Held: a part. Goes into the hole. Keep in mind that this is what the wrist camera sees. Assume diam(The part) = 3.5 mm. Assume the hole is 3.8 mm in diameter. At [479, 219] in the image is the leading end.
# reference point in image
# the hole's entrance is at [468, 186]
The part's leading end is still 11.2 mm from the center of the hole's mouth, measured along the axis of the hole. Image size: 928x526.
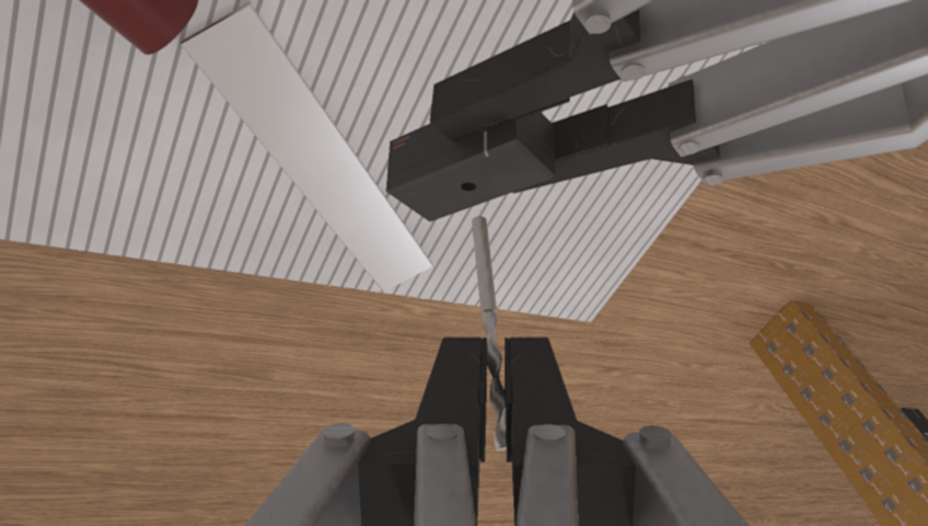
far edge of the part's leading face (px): [478, 223]
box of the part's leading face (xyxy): [471, 215, 486, 223]
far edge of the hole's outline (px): [468, 191]
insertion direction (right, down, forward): [0.02, -0.89, 0.46]
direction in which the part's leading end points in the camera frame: [-0.08, -0.88, 0.47]
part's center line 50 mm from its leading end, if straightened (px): [476, 438]
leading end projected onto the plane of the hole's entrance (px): [479, 178]
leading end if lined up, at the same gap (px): [467, 227]
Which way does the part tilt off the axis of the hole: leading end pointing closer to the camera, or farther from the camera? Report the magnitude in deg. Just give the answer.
farther, 1°
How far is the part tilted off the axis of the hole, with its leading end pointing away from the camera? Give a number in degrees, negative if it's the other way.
1
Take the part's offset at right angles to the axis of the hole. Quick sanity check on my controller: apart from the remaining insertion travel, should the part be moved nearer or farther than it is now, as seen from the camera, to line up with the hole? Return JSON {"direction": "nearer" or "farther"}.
{"direction": "farther"}
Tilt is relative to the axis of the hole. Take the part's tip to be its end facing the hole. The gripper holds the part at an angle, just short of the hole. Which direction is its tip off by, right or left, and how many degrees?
Left, 6 degrees
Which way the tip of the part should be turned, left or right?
It should be turned to the right.
